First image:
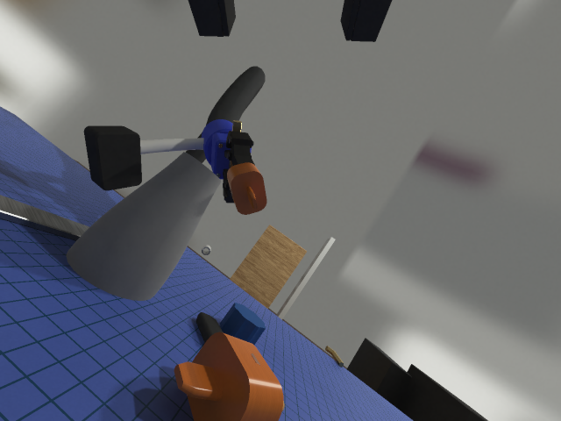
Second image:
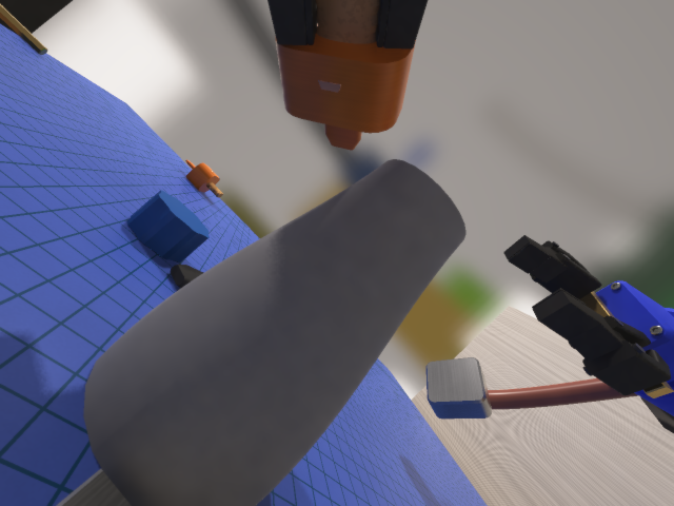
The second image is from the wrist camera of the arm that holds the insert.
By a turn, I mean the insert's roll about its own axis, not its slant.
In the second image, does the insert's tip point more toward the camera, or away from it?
Away

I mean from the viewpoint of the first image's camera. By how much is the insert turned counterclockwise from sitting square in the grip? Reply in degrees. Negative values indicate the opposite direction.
+18.0

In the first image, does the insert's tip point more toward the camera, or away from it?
Toward

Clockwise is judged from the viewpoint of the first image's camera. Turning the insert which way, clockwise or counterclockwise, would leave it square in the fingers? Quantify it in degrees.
Clockwise, 18.0 degrees
